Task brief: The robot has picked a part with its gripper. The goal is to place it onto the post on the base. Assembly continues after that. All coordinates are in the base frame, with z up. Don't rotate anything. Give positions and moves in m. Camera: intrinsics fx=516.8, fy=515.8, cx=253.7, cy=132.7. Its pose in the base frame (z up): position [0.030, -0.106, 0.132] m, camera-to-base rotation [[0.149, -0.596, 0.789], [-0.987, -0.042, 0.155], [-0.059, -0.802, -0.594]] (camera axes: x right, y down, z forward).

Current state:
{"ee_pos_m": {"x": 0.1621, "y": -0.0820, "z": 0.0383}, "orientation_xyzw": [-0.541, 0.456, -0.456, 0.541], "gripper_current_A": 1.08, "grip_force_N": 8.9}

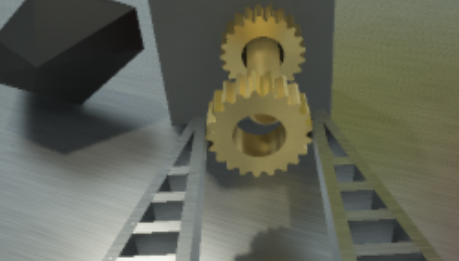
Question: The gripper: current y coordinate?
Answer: -0.0820
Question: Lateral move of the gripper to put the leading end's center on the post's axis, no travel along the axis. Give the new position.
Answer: {"x": 0.1626, "y": -0.0847, "z": 0.0387}
